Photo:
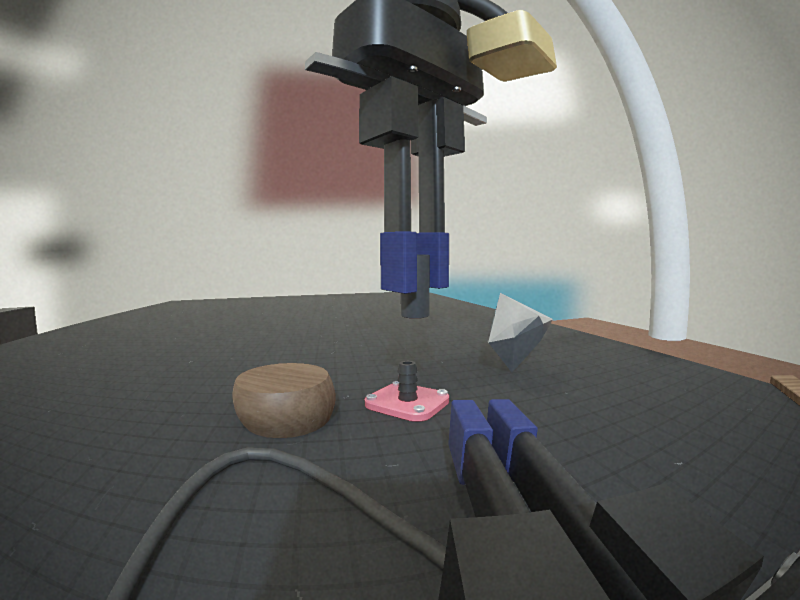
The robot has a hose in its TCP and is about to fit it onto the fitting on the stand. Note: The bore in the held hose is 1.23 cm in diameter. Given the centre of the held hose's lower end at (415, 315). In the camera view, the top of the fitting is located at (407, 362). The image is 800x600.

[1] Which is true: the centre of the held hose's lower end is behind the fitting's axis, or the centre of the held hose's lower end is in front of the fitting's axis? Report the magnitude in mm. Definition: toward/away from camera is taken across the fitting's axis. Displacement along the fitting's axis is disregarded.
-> In front, 2.5 mm
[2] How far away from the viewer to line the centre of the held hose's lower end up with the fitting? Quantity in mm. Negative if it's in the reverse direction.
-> 2.5
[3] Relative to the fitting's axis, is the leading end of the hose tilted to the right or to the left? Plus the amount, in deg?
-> Left, 1°
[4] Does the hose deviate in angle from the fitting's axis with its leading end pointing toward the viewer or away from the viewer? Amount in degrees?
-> Away, 4°
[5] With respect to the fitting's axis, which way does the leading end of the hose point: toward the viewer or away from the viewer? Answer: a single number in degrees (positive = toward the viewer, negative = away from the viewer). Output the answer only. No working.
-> -4
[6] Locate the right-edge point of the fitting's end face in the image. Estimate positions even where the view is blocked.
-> (415, 362)
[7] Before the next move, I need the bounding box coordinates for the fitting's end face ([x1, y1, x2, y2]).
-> [399, 360, 415, 365]
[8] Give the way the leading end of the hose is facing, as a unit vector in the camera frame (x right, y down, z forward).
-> [0.01, 0.98, 0.18]
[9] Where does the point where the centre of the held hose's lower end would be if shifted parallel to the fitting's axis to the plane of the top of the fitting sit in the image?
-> (415, 364)
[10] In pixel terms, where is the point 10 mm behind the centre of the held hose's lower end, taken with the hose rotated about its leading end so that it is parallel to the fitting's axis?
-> (414, 297)
